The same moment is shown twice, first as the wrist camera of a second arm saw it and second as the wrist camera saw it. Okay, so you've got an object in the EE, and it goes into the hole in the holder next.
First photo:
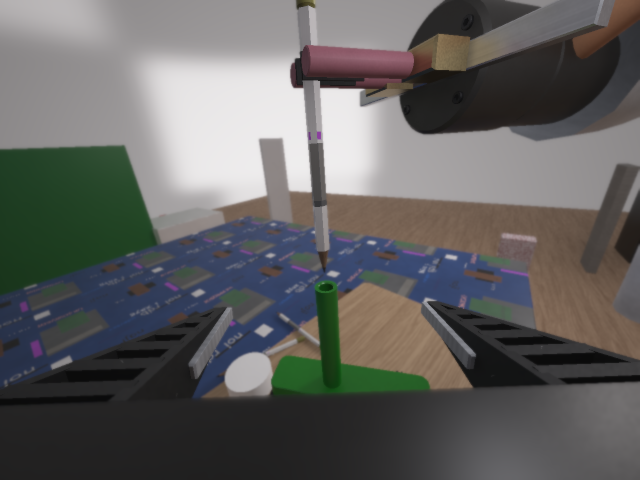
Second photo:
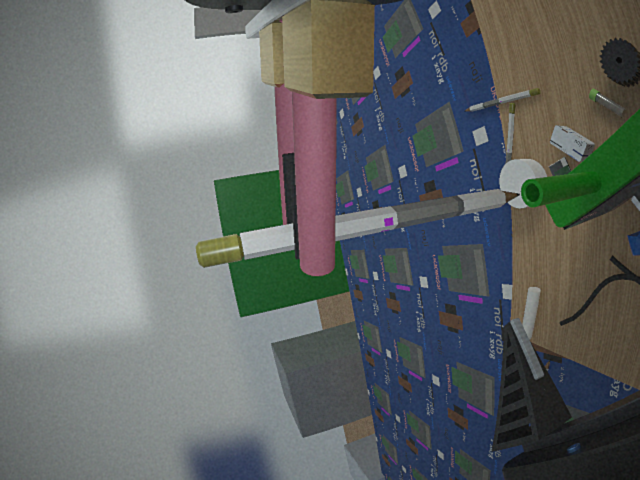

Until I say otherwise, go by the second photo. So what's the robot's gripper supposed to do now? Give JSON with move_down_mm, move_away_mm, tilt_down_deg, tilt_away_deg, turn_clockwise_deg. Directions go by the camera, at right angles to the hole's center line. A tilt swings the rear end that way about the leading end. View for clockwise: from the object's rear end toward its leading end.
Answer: {"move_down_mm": 0.4, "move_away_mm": -0.6, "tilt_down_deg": 0, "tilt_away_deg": 0, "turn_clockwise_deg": 0}
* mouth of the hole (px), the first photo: [325, 286]
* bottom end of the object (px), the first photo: [324, 272]
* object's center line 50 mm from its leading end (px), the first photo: [318, 181]
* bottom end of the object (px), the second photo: [519, 194]
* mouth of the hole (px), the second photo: [531, 193]
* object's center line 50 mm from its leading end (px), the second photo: [433, 210]
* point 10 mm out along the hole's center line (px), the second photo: [519, 195]
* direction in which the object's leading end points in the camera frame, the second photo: [0.94, -0.19, 0.28]
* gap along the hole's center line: 8.8 mm
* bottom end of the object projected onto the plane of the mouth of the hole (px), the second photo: [530, 192]
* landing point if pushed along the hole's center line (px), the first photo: [325, 285]
